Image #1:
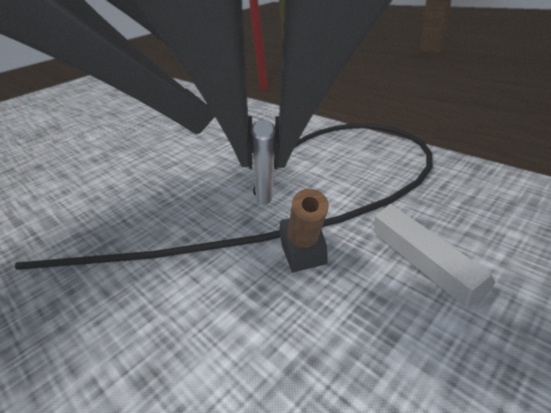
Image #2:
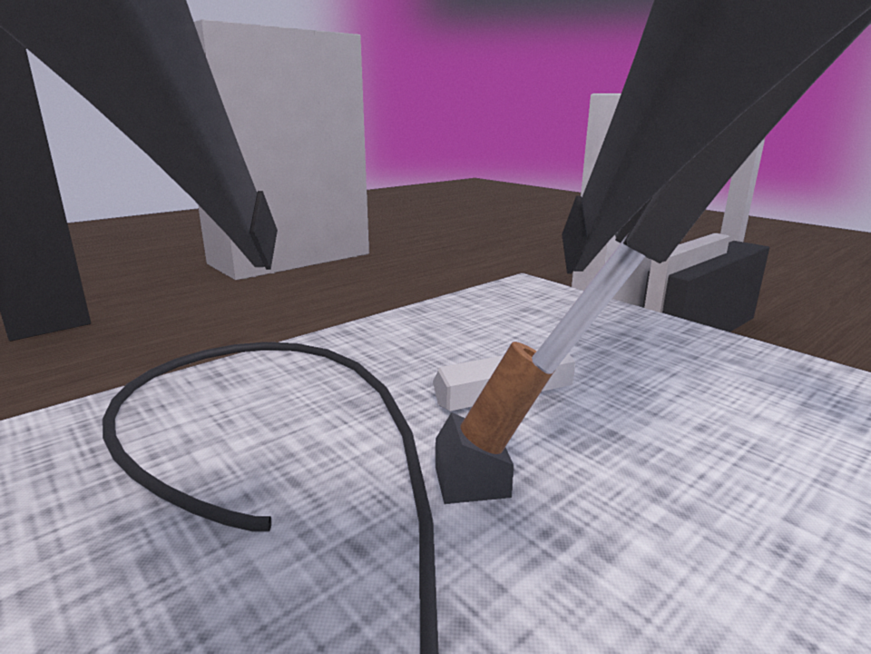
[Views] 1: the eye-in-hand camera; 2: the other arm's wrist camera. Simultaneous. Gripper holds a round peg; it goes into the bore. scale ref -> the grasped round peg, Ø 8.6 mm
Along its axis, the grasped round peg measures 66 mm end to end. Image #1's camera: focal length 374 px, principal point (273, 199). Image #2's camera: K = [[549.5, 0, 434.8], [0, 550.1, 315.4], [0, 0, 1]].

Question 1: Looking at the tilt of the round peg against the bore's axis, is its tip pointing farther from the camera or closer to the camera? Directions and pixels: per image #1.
farther
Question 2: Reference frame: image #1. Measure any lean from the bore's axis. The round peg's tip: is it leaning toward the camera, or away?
away
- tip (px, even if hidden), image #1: (264, 197)
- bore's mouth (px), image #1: (310, 204)
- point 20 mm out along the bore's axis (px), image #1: (314, 186)
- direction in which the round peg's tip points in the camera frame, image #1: [-0.02, 0.37, 0.93]
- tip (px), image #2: (540, 367)
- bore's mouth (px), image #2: (533, 355)
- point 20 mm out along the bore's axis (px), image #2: (561, 311)
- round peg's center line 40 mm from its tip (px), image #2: (616, 271)
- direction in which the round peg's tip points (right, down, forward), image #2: [-0.56, 0.79, 0.24]
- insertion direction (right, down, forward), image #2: [-0.48, 0.84, 0.25]
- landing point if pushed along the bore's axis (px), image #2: (535, 374)
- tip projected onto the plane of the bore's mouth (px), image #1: (264, 200)
